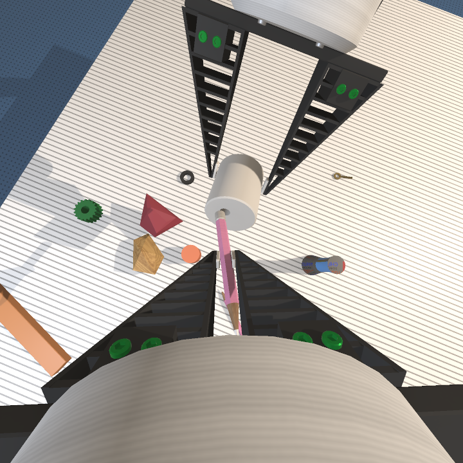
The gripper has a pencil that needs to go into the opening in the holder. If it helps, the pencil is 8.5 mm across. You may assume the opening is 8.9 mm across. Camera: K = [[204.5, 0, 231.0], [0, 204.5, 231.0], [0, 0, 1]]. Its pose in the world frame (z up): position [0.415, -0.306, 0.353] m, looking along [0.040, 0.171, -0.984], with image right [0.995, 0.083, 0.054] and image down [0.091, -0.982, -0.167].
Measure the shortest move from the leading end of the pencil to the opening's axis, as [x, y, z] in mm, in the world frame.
[3.9, -0.4, 0.4]
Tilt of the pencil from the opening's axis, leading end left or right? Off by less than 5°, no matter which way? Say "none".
Left
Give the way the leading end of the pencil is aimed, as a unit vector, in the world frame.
[-0.19, 0.86, -0.47]
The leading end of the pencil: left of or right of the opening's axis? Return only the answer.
Left
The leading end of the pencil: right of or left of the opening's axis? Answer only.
Left
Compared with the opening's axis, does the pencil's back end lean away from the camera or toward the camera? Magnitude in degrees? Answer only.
Toward, 8°
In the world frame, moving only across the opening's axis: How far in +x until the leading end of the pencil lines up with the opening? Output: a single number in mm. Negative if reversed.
4
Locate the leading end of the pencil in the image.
(219, 213)
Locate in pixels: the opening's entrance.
(224, 212)
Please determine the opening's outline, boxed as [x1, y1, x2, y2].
[219, 208, 230, 215]
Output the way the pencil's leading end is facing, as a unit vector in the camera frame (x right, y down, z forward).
[-0.14, -0.78, 0.61]
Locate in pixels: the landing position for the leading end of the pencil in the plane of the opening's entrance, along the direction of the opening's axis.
(220, 211)
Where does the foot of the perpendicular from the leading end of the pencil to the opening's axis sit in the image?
(224, 214)
